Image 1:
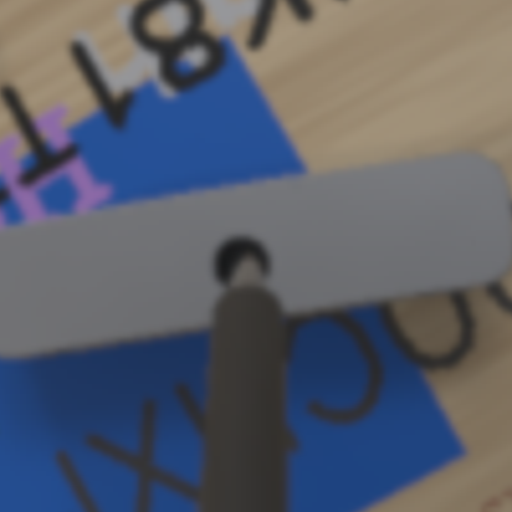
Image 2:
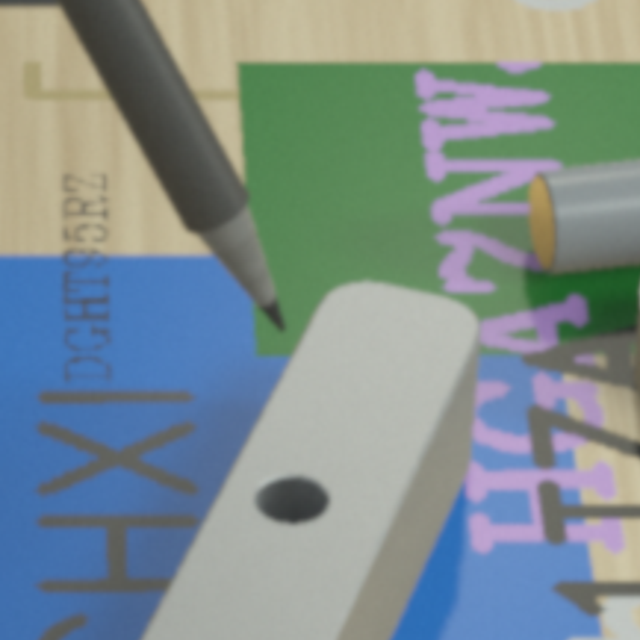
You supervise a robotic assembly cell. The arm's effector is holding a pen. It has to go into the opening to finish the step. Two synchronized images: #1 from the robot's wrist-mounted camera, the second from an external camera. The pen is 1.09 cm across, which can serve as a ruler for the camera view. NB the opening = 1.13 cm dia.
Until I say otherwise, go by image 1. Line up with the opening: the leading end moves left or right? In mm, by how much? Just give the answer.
left, 5.7 mm

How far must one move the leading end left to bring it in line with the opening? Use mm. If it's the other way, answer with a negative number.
5.7

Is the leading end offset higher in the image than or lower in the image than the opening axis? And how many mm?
0.0 mm

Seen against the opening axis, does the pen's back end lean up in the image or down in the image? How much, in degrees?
down, 29°

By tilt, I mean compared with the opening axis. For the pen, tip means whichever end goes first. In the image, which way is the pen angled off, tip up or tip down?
Tip up

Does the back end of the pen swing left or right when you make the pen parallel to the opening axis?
left

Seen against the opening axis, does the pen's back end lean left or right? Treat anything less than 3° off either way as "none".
right
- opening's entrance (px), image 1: [241, 265]
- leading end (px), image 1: [249, 253]
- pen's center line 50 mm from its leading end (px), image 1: [245, 415]
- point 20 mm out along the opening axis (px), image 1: [229, 259]
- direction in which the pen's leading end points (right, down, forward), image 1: [0.00, -0.54, 0.84]
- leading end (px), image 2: [282, 329]
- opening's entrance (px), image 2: [291, 499]
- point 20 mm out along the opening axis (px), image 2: [296, 399]
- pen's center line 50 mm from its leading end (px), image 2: [130, 56]
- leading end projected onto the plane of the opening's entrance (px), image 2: [275, 519]
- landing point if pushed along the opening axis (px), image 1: [269, 264]
